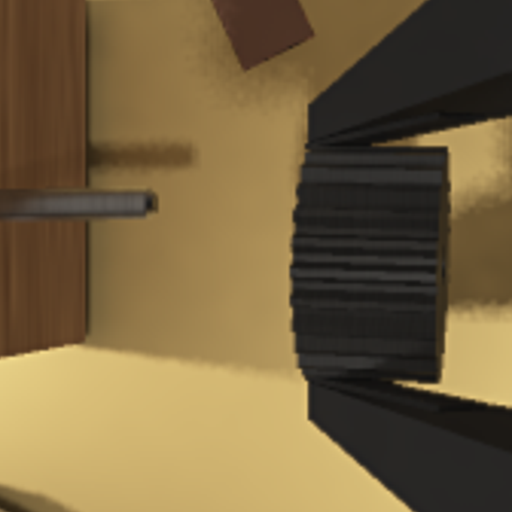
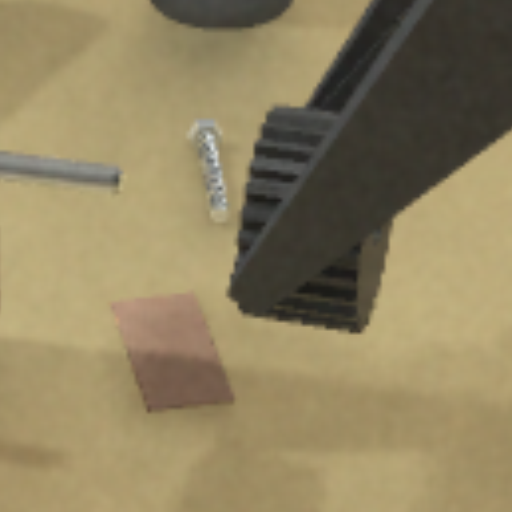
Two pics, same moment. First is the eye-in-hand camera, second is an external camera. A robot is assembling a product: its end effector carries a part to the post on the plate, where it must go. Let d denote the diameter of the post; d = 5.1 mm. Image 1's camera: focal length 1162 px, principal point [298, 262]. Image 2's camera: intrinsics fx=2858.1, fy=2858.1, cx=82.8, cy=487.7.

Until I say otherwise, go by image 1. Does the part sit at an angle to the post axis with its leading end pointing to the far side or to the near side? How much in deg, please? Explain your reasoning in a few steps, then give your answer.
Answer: If it were straight, the part would be seen about 80° from end-on
It's seen about 80° from end-on
Its back end leans 80 - 80 = 0°
Final answer: 0°

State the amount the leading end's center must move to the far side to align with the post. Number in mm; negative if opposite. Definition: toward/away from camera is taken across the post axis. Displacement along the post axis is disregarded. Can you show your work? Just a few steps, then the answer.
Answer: Image 1: leading end at [310, 260], post at [155, 203]
Image 2: leading end at [259, 210], post at [122, 181]
Let g be the gap along the axis, d the offset away from image 1's camera, and s the offset downward in image 1
s ≈ 8.9 mm
In image 1 it looks 22.7 mm out along the axis: 0.95 g + 0.3 d - 0.01 s = 22.7
In image 2 it looks 1.7 mm across the axis (down is positive): 0.82 d + 0.57 s = 1.7
Solving: g = 25.3 mm, d = -4.1 mm
Final answer: 4.1

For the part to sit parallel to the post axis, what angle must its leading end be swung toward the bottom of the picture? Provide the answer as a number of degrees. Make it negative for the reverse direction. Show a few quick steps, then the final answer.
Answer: Leading end at [310, 260]
10 mm back along its center line: [377, 263]
If it were straight, that would be at [377, 260]
The difference has a component of 2.3 px toward the bottom of the picture
At about 6.8 px/mm, that's 2.3 / 6.8 = 0.3 mm
Its back end leans asin(0.3 / 10) = 2° that way, so its leading end points toward the top of the picture
Final answer: 2
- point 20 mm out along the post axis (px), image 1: [281, 202]
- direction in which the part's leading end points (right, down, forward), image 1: [-0.98, -0.03, 0.18]
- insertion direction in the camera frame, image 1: [-0.98, 0.00, 0.18]
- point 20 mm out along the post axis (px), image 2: [239, 196]
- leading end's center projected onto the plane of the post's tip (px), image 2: [109, 190]
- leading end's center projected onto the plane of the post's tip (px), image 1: [148, 260]

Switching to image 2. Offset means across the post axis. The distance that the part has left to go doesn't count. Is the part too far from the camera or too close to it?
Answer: Too close to the camera, by 9.6 mm.

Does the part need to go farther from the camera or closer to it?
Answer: Farther from the camera, by 9.6 mm.
